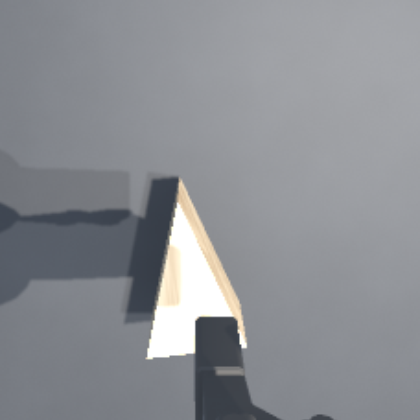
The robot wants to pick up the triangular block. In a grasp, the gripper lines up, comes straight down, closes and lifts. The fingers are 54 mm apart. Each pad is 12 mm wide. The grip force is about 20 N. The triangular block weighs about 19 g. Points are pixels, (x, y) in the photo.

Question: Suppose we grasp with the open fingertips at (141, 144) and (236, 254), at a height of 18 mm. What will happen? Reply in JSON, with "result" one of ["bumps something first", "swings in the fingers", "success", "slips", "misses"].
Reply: {"result": "slips"}
